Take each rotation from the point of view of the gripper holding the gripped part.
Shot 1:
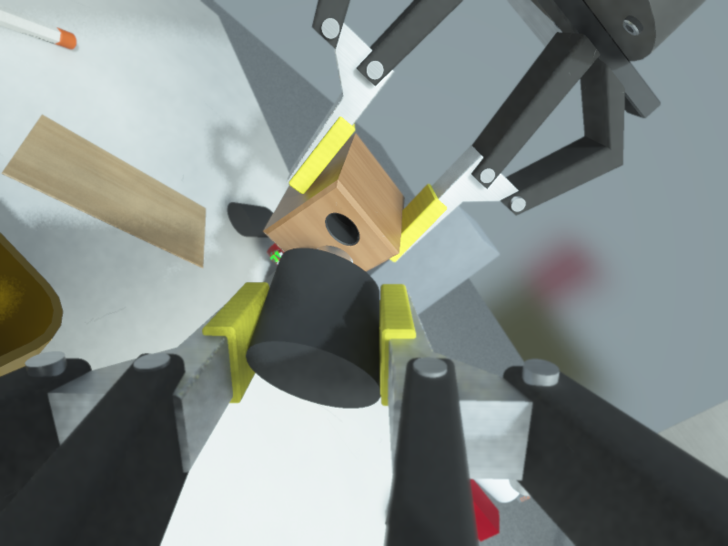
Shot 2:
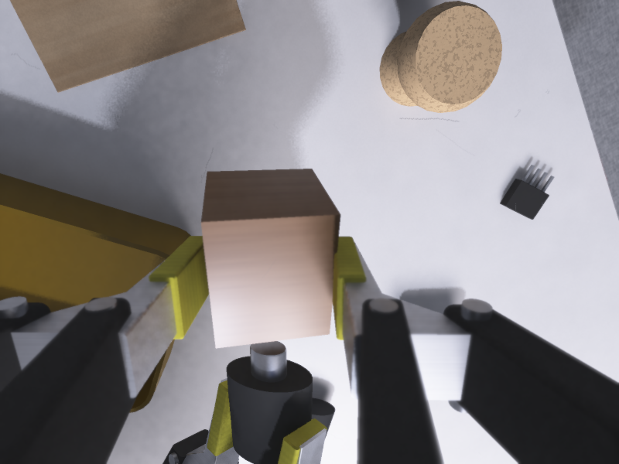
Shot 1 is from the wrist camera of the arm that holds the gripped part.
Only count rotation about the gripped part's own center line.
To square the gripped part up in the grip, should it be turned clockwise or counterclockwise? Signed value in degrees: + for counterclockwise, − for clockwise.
+28
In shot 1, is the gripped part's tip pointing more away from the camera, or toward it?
Away
